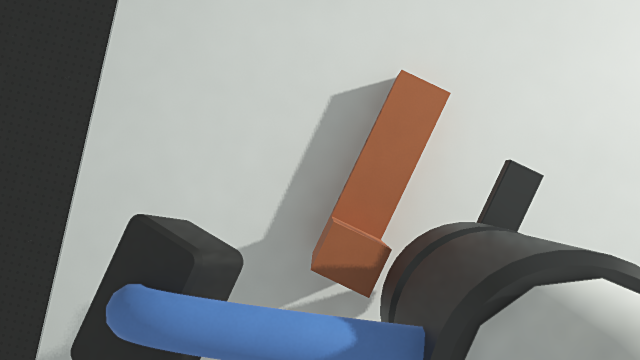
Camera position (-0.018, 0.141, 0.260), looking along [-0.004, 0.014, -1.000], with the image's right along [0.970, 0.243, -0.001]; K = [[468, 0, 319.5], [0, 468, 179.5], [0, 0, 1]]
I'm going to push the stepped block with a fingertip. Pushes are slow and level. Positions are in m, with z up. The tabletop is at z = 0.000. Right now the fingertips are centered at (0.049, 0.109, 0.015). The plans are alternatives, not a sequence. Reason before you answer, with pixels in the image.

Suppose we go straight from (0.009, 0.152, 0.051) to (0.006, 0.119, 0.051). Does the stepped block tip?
Center of mass: (370, 198)
Path: (385, 177) to (359, 248)
The push is 0.051 m up, and the edge of the base is 0.042 m past the center of mass.
Tipping takes table friction over about 0.8, and most tables have less.
Answer: No.

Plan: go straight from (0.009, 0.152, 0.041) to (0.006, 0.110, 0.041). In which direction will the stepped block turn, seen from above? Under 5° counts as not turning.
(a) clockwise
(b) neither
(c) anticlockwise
Center of mass: (370, 198)
Path: (381, 178) to (354, 264)
Looking along the push, its line passes 0.001 m right of the center of mass.
That leaves almost no lever to turn it.
Answer: b

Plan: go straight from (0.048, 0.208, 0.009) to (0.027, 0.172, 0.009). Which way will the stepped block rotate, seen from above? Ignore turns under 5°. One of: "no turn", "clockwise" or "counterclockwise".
Center of mass: (370, 198)
Path: (469, 97) to (414, 151)
The line of the push goes through the center of mass.
The fingertip meets that side 71° from head-on, so it slides along it, and the force ends up right of the center of mass.
That turns it counterclockwise.
Answer: counterclockwise

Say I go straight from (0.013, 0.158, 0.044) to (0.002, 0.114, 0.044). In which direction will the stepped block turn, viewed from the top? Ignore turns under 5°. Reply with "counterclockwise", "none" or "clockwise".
Center of mass: (370, 198)
Path: (393, 167) to (348, 255)
The line of the push goes through the center of mass.
That leaves almost no lever to turn it.
Answer: none

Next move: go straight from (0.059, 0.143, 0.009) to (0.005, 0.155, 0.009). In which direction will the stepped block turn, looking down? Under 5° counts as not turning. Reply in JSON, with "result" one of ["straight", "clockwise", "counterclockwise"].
Center of mass: (370, 198)
Path: (460, 217) to (366, 173)
Looking along the push, its line passes 0.012 m right of the center of mass.
Pushing on the right turns it counterclockwise.
Answer: {"result": "counterclockwise"}
